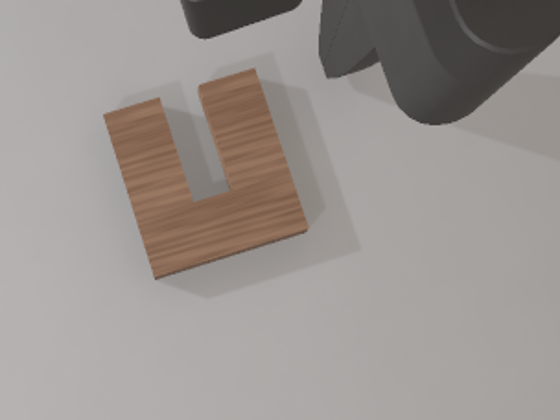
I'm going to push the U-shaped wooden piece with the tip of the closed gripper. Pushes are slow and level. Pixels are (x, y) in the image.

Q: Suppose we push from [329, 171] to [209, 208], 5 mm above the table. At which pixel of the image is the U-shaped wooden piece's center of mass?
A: [206, 179]

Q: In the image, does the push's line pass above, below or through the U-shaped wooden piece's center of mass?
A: Below it

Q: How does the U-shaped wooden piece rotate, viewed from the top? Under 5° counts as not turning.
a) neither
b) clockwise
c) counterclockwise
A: b
